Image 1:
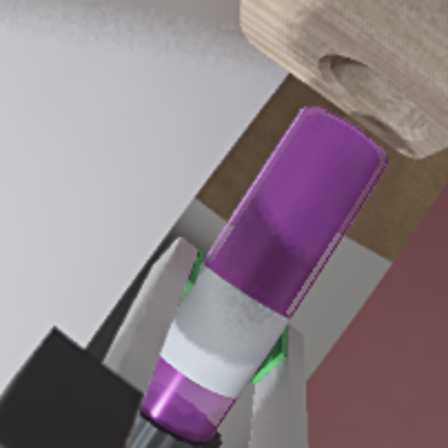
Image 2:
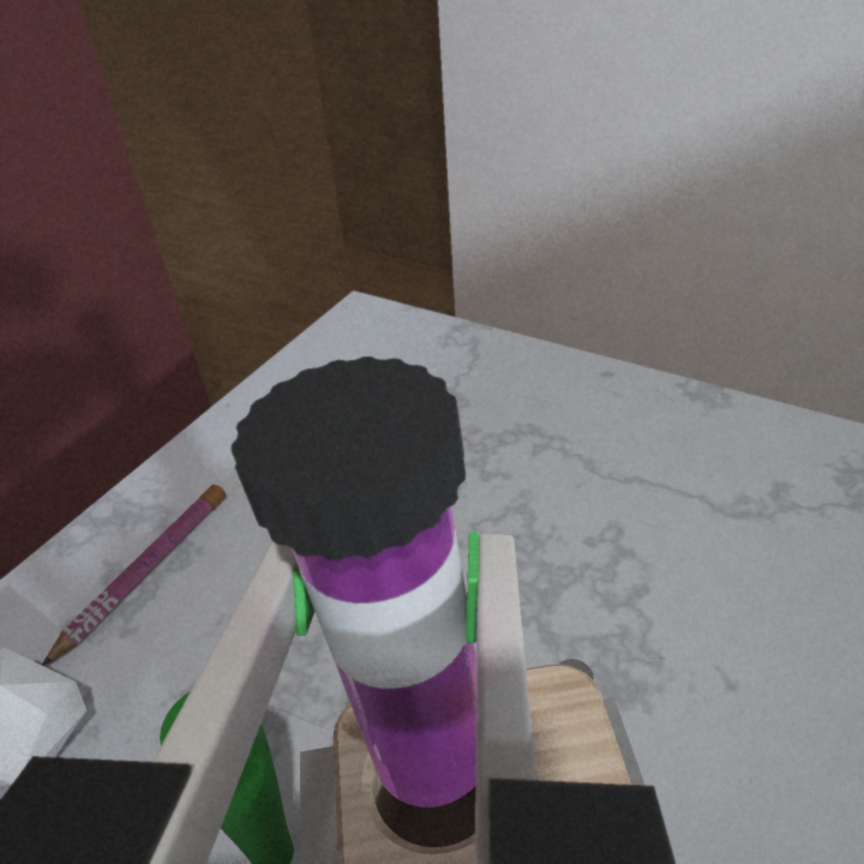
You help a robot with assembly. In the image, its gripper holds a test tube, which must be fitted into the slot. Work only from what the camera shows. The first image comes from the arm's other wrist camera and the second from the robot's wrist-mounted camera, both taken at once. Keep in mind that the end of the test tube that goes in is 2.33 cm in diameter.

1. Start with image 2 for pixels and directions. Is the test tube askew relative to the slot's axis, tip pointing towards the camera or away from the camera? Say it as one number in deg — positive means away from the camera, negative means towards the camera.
-0.9

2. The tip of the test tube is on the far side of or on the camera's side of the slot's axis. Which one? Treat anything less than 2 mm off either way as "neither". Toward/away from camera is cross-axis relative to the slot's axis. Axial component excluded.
neither

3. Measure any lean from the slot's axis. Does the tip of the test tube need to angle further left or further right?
Further left

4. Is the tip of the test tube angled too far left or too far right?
Too far right
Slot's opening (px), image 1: (372, 99)
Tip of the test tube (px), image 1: (346, 134)
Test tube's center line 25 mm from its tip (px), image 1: (287, 226)
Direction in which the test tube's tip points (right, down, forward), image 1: [0.54, -0.84, 0.05]
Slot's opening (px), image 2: (435, 775)
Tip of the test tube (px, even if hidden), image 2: (432, 749)
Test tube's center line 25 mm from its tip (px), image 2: (413, 680)
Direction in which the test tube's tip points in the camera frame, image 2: [0.12, 0.75, 0.65]
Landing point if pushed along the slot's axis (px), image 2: (435, 774)
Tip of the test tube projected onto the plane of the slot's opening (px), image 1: (371, 99)
